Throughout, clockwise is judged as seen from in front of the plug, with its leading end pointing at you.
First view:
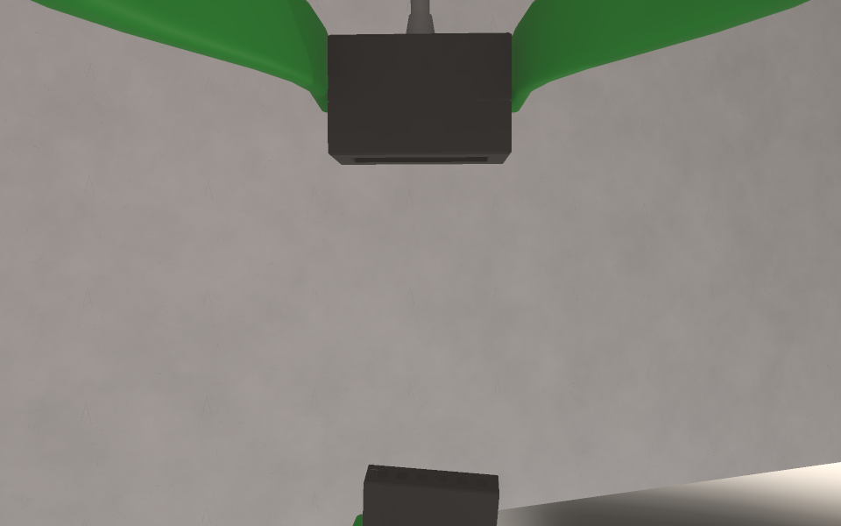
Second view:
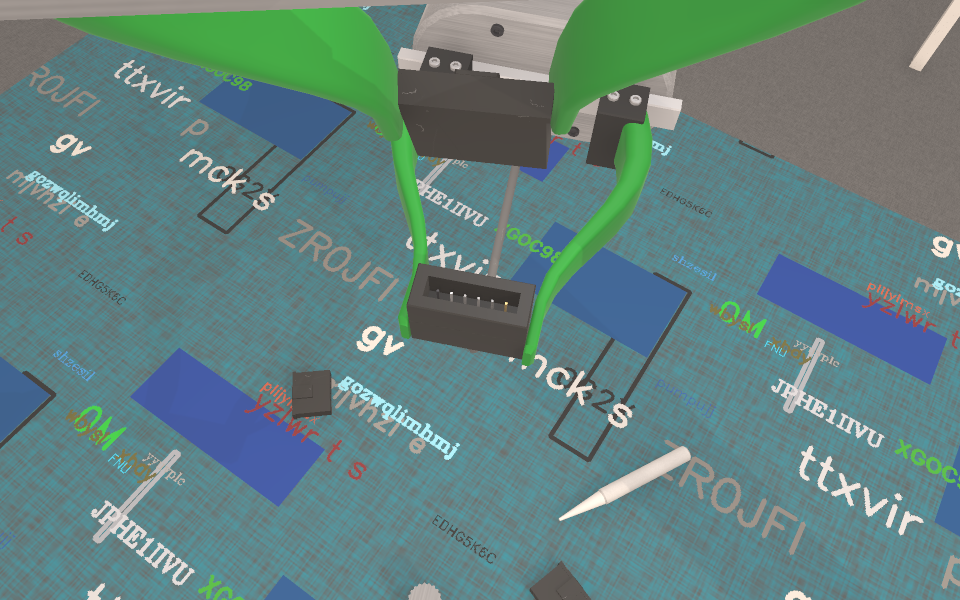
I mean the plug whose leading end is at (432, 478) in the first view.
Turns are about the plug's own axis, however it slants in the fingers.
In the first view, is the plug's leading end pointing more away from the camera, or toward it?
toward
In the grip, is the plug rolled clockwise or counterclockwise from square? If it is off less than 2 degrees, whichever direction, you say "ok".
counterclockwise
